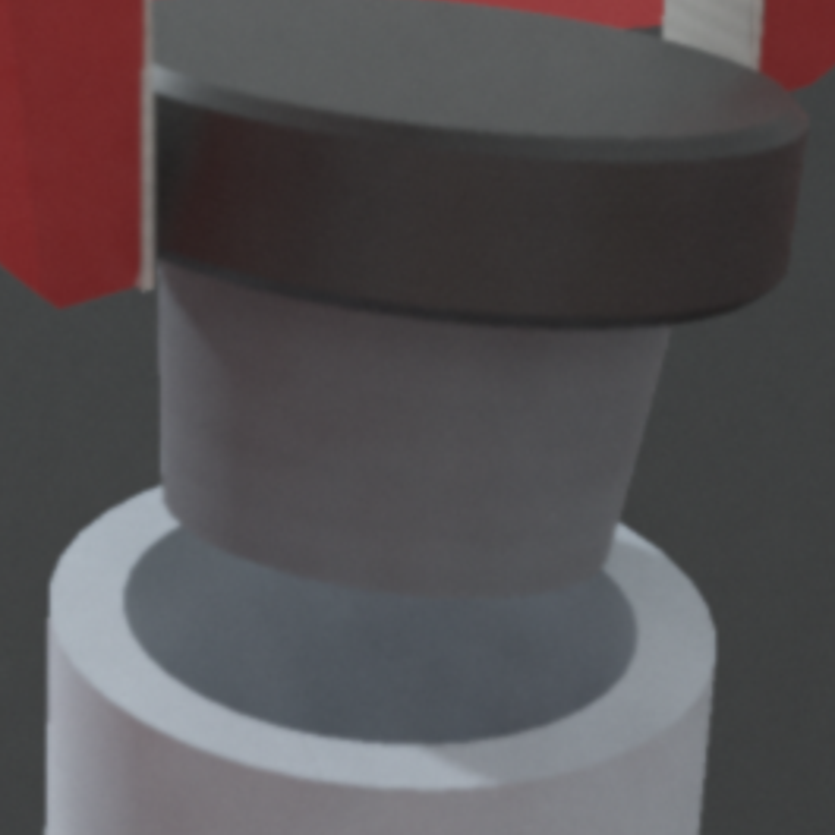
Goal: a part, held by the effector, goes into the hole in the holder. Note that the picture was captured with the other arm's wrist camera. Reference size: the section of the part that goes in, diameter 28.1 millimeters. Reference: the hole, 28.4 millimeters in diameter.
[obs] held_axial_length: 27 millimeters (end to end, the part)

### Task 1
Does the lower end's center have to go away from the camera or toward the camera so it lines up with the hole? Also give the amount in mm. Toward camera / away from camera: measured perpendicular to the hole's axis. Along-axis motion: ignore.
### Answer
4 mm toward
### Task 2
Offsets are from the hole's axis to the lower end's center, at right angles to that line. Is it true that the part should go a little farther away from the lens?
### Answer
No
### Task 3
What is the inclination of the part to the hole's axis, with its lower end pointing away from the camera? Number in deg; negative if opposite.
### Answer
-10.2
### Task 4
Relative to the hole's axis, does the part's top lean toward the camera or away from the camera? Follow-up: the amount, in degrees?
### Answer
10.2° away
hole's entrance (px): (377, 609)
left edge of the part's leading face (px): (162, 490)
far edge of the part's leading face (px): (383, 455)
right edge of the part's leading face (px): (608, 550)
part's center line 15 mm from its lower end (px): (414, 265)
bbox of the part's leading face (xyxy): [161, 449, 607, 599]
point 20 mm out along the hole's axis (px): (395, 285)
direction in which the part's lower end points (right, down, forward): [-0.07, 0.97, 0.22]
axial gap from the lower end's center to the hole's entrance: 3 mm
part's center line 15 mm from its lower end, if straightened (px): (396, 279)
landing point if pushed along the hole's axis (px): (379, 573)
